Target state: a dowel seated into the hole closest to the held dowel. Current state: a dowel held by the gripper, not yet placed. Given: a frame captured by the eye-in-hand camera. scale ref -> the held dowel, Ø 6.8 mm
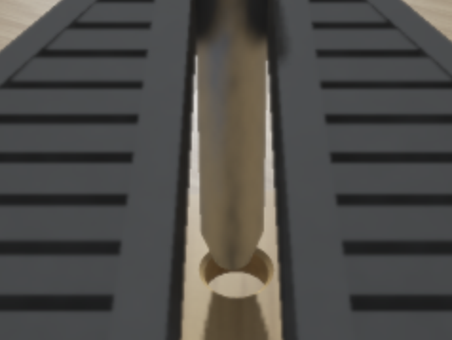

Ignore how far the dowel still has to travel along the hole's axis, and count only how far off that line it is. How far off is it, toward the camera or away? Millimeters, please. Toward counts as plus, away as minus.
-0.6 mm
